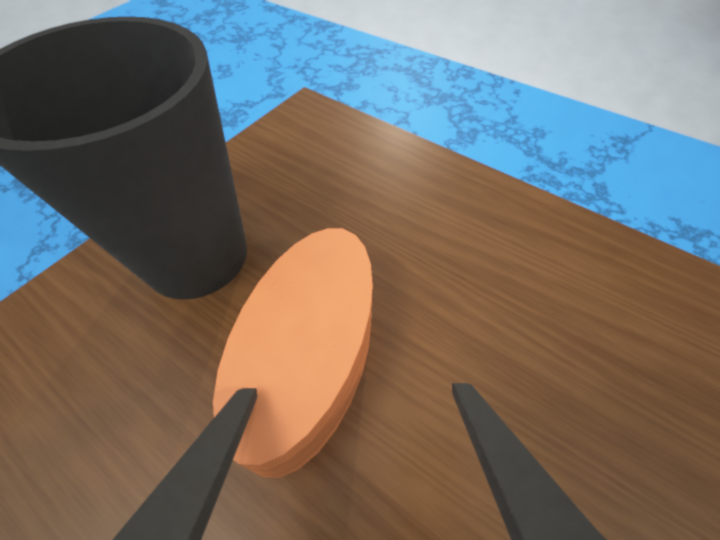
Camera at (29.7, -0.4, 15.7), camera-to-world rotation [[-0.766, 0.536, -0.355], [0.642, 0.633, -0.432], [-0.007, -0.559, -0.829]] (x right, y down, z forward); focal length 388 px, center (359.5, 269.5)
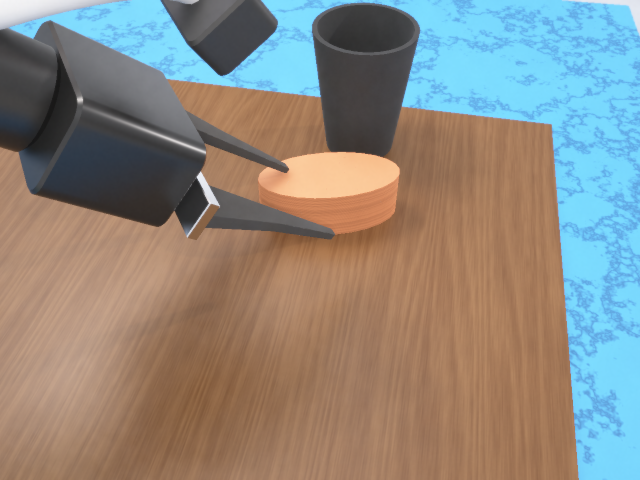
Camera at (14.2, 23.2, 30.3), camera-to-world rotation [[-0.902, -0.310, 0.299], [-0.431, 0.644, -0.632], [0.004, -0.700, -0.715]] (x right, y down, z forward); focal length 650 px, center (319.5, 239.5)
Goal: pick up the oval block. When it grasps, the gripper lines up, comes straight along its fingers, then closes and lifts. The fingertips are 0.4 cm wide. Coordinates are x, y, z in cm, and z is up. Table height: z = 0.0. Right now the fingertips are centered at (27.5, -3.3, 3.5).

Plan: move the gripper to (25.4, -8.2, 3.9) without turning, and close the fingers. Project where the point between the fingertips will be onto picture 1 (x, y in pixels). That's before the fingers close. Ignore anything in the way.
(316, 252)

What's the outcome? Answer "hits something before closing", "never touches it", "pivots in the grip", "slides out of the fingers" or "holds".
never touches it

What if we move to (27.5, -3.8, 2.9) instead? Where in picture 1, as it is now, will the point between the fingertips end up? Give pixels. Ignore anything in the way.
(346, 385)

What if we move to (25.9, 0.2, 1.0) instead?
(458, 459)

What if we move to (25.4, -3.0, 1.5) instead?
(405, 377)

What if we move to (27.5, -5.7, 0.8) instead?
(318, 365)
